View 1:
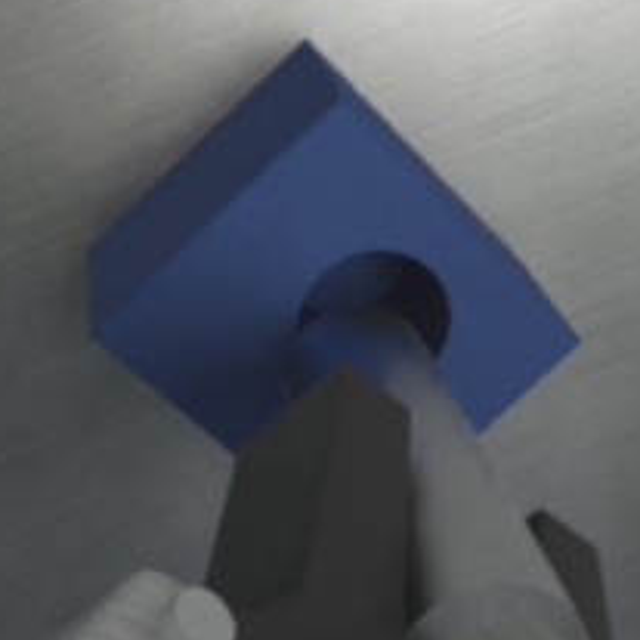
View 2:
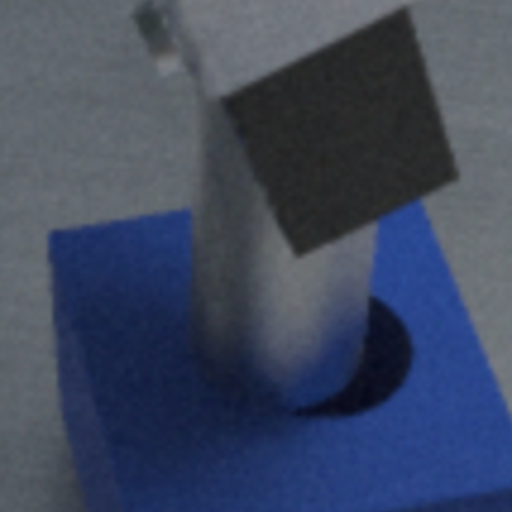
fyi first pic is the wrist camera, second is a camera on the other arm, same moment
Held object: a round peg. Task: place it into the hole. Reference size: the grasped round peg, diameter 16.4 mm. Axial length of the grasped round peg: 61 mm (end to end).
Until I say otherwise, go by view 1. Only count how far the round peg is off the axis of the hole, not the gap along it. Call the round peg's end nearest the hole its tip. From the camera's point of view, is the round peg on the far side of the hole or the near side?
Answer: The far side

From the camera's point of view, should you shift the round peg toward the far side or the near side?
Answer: The near side

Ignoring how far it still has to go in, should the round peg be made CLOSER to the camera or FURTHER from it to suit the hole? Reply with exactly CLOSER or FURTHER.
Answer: CLOSER

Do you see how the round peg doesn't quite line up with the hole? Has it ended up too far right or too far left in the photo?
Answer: It's ended up too far left.
